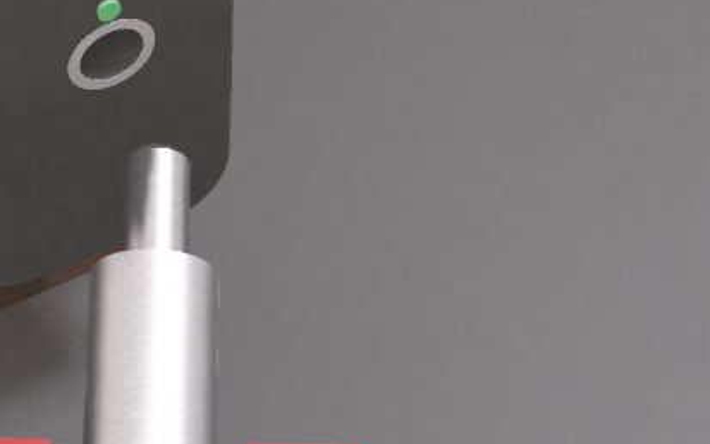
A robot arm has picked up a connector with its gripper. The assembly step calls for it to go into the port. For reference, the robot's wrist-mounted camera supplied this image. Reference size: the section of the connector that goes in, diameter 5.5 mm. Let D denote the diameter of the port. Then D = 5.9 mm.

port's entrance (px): (111, 54)
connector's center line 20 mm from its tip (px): (151, 381)
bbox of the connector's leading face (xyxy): [134, 143, 180, 166]
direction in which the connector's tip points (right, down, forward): [0.00, -0.96, 0.30]
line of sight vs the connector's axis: 61.2 degrees
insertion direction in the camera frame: [-0.46, -0.82, 0.33]
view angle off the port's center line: 54.9 degrees

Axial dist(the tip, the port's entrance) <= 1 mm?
no
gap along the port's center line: 8.3 mm
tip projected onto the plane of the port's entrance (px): (114, 81)

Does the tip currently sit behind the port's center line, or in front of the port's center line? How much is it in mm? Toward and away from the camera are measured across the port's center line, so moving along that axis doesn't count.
behind, 3.5 mm

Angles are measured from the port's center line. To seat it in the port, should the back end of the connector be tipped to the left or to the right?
right
